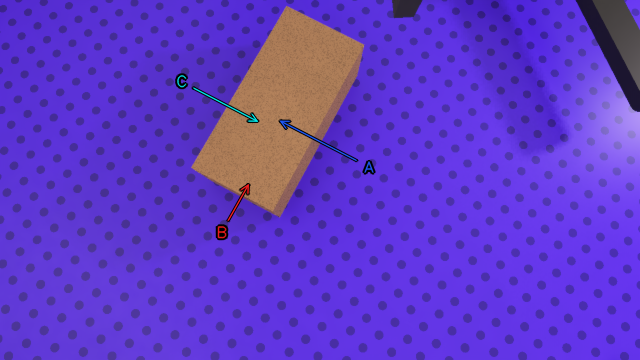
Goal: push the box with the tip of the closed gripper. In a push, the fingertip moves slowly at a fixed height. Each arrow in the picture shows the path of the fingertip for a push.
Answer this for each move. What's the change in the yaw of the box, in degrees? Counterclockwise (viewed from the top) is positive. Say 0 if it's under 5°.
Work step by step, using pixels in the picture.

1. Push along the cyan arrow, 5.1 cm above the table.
Center of mass: [283, 116]
Path: [193, 88] to [257, 121]
Looking along the push, its line passes 1.7 cm right of the center of mass.
Pushing on the right turns it counterclockwise.
Answer: 17
